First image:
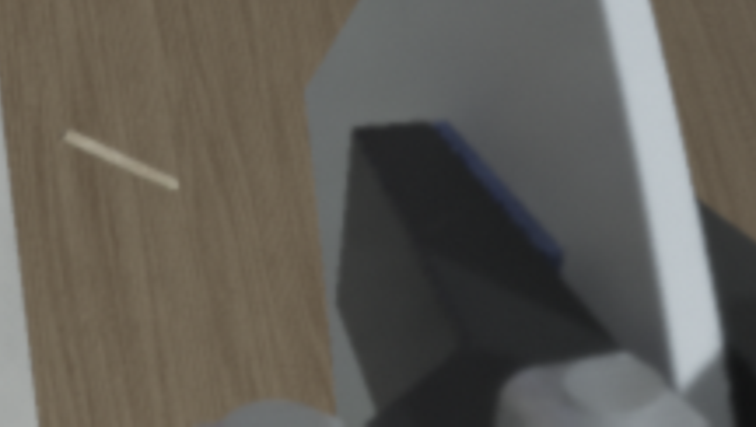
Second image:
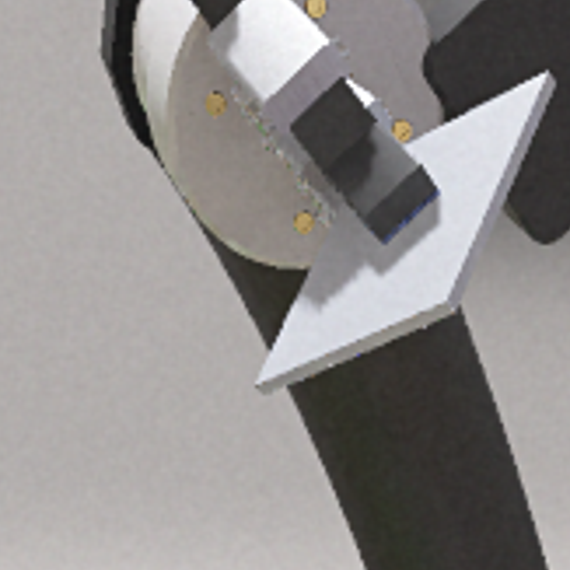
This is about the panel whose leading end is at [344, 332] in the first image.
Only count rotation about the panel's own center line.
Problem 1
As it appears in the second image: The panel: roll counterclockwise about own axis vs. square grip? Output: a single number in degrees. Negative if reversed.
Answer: 0
